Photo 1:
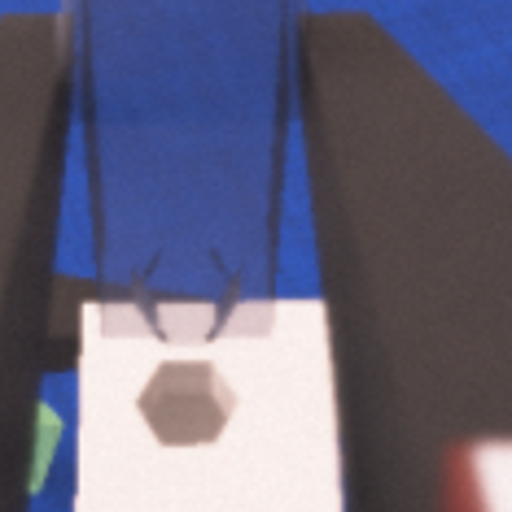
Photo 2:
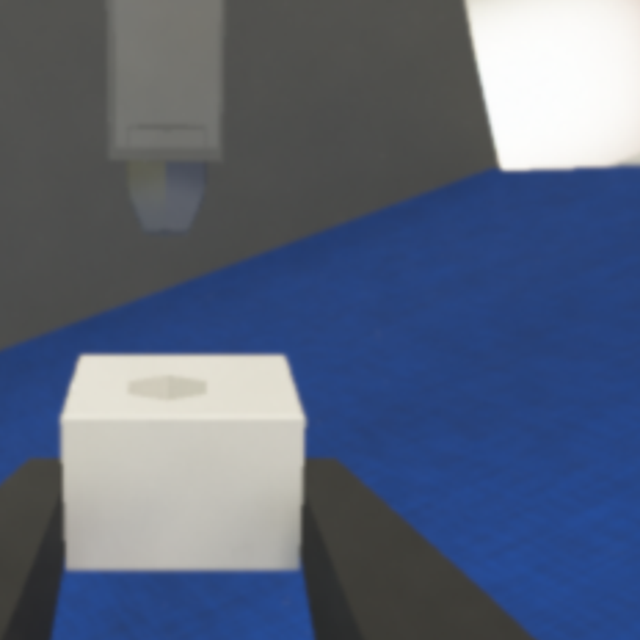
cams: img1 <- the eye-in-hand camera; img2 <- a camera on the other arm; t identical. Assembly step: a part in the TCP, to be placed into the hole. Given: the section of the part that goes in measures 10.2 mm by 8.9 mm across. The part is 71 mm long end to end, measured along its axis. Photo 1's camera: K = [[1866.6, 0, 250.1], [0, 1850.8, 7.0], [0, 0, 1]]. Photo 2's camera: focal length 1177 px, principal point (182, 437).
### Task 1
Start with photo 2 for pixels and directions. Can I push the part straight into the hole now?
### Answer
Yes. It's lined up and straight, so push it straight in.
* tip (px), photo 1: (186, 321)
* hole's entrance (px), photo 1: (187, 402)
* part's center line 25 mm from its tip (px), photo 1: (186, 193)
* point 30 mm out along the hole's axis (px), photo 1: (186, 268)
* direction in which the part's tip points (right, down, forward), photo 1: [-0.03, 0.58, 0.81]
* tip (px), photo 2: (166, 232)
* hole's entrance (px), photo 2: (167, 387)
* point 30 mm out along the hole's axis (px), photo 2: (166, 135)
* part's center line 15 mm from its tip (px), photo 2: (166, 100)
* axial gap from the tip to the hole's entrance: 18.9 mm
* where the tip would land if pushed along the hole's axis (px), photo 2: (166, 387)
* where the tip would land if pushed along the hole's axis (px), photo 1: (187, 402)
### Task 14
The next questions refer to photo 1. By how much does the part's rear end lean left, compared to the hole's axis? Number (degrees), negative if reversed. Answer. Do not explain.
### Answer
0.0
